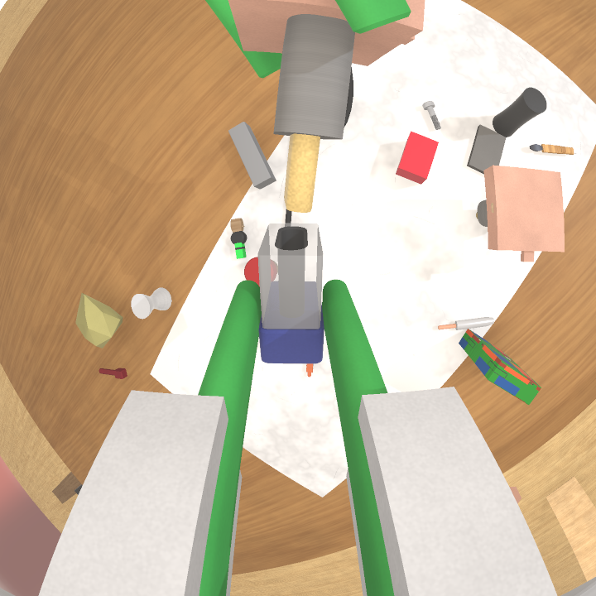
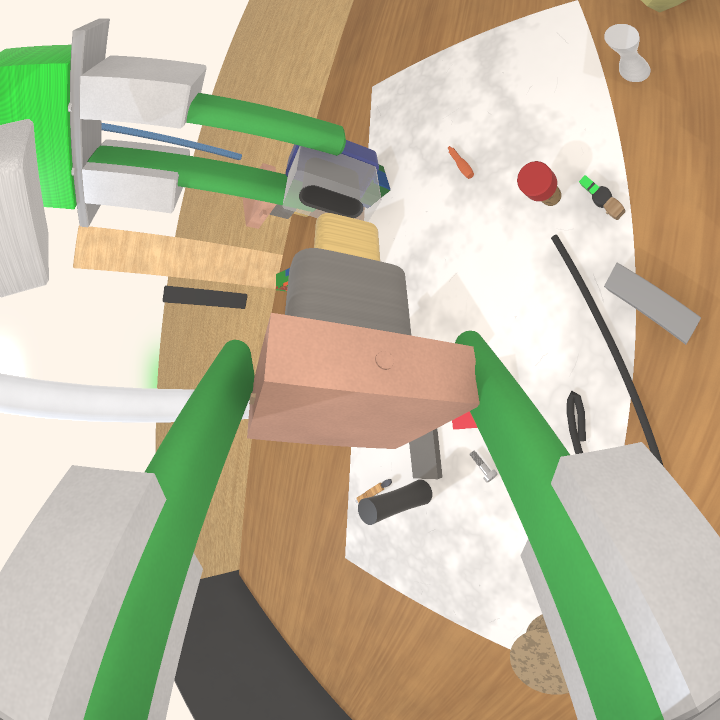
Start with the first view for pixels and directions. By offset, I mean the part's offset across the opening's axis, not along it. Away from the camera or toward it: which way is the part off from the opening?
away
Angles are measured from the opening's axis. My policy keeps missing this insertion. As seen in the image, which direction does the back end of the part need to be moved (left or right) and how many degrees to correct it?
Left, 6 degrees
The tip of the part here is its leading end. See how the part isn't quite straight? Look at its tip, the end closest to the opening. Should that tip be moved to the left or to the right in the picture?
Right
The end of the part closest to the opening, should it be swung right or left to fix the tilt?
It should be swung right.
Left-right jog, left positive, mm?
2 mm
